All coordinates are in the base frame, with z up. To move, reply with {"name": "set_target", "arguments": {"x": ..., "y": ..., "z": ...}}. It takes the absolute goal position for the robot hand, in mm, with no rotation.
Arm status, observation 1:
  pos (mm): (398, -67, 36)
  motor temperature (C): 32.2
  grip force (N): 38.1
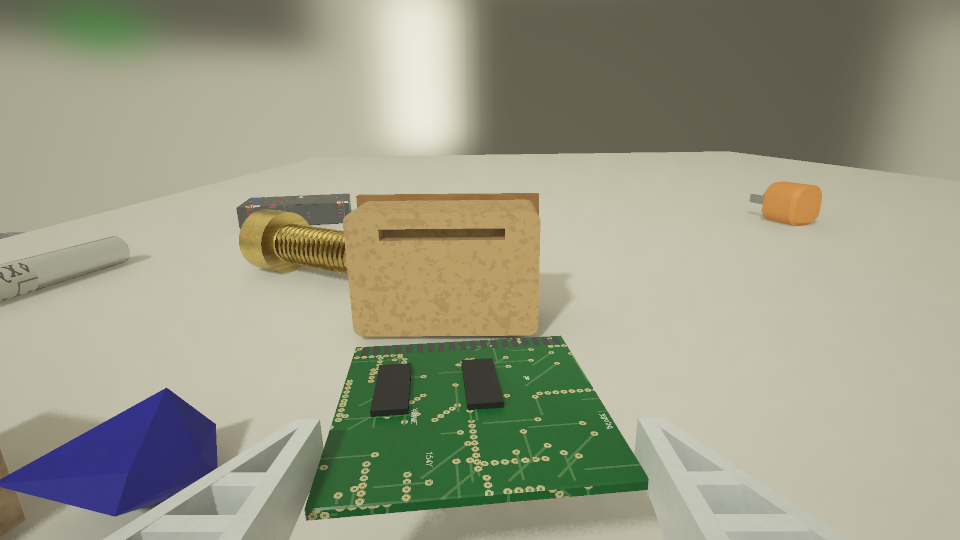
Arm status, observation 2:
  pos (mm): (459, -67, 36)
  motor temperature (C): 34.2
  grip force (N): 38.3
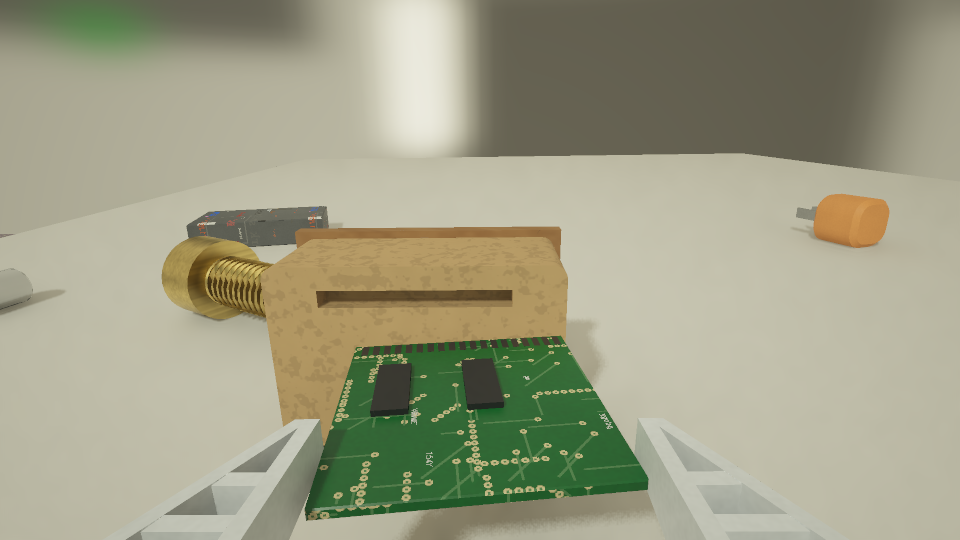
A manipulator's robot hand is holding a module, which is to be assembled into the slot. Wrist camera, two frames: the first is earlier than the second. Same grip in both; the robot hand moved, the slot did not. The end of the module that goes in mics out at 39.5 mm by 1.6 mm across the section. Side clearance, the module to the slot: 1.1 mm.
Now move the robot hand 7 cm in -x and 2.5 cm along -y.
{"name": "set_target", "arguments": {"x": 389, "y": -92, "z": 36}}
